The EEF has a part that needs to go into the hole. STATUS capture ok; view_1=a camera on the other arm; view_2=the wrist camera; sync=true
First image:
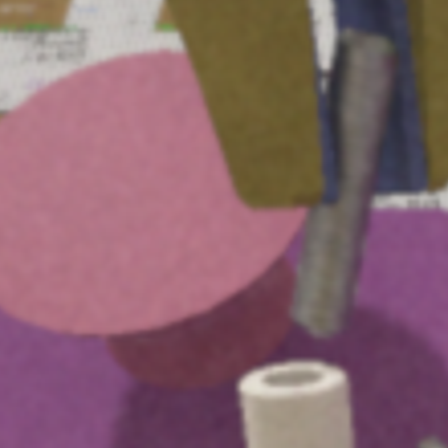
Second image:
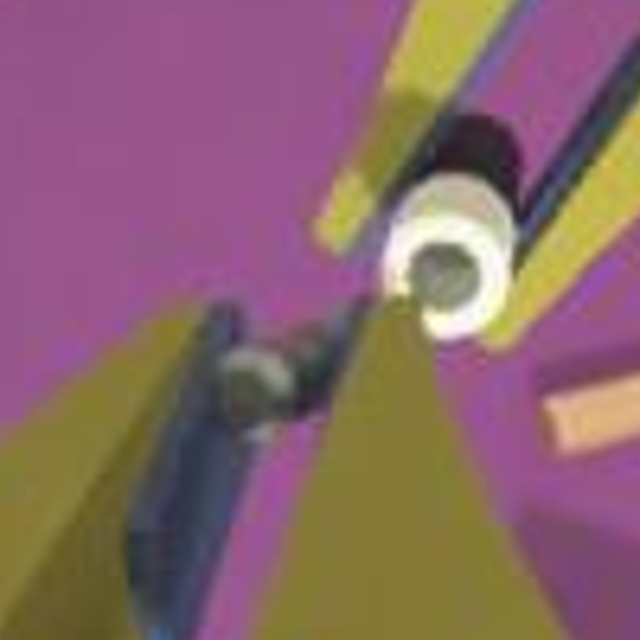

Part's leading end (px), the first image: [319, 330]
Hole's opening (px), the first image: [293, 377]
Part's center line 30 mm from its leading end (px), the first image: [368, 39]
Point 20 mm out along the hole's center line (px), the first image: [272, 181]
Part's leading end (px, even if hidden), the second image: [380, 331]
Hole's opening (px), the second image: [443, 276]
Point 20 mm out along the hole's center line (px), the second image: [423, 355]
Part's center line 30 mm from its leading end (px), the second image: [246, 397]
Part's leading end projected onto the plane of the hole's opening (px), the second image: [384, 318]
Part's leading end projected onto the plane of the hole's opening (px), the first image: [322, 361]
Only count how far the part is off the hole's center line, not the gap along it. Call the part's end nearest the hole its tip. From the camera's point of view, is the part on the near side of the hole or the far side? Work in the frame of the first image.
The far side.
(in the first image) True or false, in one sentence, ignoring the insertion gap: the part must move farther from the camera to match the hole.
False, it must not move farther from the camera.
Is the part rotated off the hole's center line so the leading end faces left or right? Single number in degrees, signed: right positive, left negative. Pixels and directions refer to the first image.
-14
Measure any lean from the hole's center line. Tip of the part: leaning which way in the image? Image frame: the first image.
Left
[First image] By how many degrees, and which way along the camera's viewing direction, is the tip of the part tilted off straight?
5° away from the camera
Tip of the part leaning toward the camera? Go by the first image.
No
